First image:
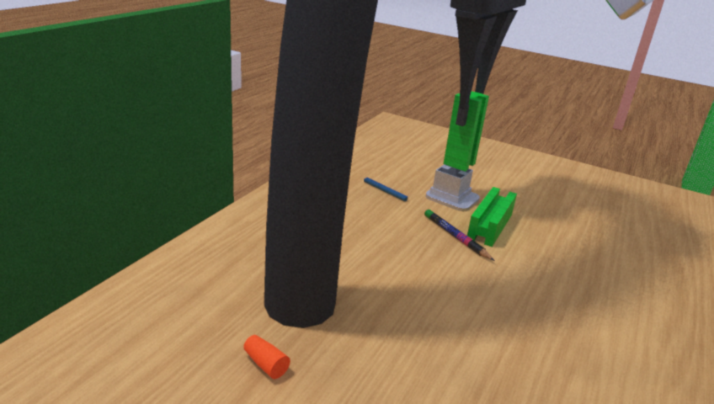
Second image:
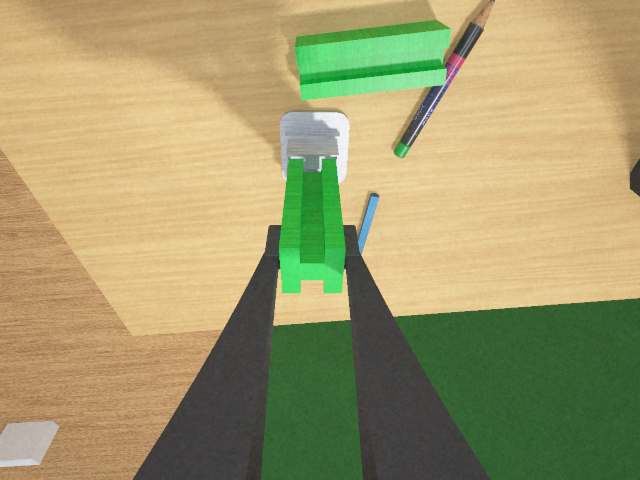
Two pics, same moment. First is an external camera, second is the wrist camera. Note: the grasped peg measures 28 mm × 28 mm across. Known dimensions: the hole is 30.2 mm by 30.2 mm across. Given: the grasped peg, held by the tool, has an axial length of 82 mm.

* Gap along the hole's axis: 9 mm
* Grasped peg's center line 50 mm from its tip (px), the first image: [467, 123]
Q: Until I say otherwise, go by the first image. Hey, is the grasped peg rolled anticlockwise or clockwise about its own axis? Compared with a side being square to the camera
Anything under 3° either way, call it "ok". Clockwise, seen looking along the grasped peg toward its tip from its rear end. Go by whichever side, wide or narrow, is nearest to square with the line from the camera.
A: Clockwise
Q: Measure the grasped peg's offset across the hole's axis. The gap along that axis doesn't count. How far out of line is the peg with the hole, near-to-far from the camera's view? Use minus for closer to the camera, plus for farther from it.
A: -2 mm
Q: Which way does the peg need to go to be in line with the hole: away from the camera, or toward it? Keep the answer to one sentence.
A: It needs to go away from the camera.
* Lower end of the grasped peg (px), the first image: [459, 164]
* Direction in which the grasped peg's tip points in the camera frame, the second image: [-0.02, -0.63, 0.77]
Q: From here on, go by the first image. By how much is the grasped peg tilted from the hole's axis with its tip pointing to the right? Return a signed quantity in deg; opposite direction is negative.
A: 0.0
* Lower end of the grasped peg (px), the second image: [312, 179]
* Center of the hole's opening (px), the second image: [312, 178]
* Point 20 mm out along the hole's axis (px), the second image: [312, 194]
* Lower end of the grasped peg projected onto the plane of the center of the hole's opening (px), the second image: [312, 172]
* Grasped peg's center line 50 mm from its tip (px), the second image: [312, 228]
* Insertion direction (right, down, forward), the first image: [-0.09, 0.88, 0.48]
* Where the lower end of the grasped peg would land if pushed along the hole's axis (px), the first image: [458, 171]
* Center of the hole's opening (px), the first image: [454, 170]
